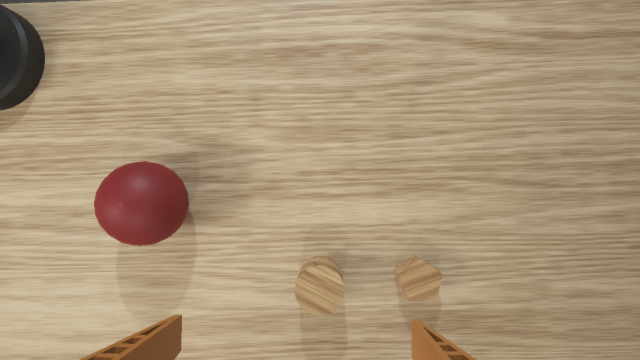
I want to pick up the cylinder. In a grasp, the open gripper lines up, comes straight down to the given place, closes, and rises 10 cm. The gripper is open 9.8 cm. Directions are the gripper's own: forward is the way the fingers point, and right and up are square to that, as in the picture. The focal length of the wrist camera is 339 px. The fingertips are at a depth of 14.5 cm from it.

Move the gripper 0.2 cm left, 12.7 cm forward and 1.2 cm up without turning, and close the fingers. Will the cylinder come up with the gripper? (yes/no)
no
